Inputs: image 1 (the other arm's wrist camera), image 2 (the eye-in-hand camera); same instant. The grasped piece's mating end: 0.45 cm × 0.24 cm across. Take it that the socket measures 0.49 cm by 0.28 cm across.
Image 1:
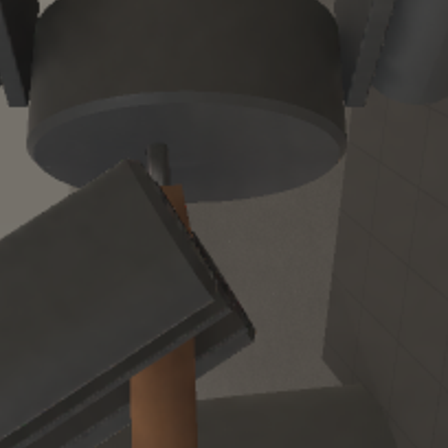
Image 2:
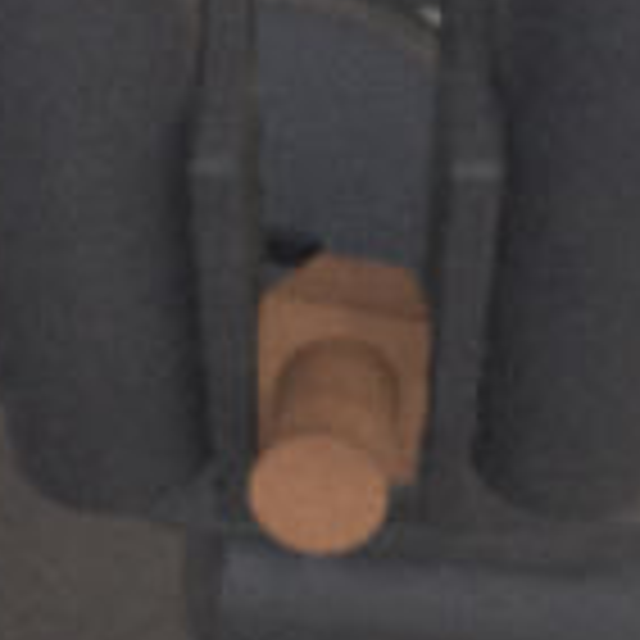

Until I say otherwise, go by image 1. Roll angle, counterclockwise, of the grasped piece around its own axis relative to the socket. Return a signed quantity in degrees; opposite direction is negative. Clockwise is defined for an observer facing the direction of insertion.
3
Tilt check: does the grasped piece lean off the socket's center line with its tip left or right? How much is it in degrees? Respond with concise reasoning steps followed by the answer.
Tip at (158, 148)
30 mm back along its center line: (164, 426)
If it were straight, that would be at (154, 426)
The difference has a component of 10.0 px right
At about 9.74 px/mm, that's 10.0 / 9.74 = 1.0 mm
Its tail end leans asin(1.0 / 30) = 2° that way, so its tip points left
Answer: left, 2°
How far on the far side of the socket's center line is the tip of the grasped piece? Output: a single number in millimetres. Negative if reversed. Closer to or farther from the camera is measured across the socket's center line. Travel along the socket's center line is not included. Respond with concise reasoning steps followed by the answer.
Image 1: tip at (158, 148), socket at (157, 154)
Image 2: tip at (362, 271), socket at (285, 247)
Let g be the gap along the axis, d the offset away from image 1's camera, and s the offset to the right in image 1
s ≈ 0.0 mm
In image 1 it looks -0.7 mm out along the axis: 0.94 g + 0.33 d = -0.7
In image 2 it looks 5.3 mm across the axis (right is positive): -0.99 d - 0.14 s = 5.3
Solving: g = 1.1 mm, d = -5.4 mm
Answer: -5.4
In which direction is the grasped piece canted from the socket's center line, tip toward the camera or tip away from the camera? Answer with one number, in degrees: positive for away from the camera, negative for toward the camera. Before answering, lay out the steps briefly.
If it were straight, the grasped piece would be seen about 70° from end-on
It's seen about 74° from end-on
Its tail end leans 74 - 70 = 4° away from the camera, so its tip points toward the camera
Answer: -4
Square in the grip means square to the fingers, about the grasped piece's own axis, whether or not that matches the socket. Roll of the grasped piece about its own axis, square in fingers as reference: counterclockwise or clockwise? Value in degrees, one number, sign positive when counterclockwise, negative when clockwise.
-9
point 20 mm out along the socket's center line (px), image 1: (155, 323)
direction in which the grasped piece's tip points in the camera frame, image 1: [-0.03, -0.93, 0.36]
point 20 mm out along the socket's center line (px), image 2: (274, 363)
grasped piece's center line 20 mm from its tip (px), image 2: (337, 396)
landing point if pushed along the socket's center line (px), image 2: (362, 266)
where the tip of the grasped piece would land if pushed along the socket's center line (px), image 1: (158, 139)
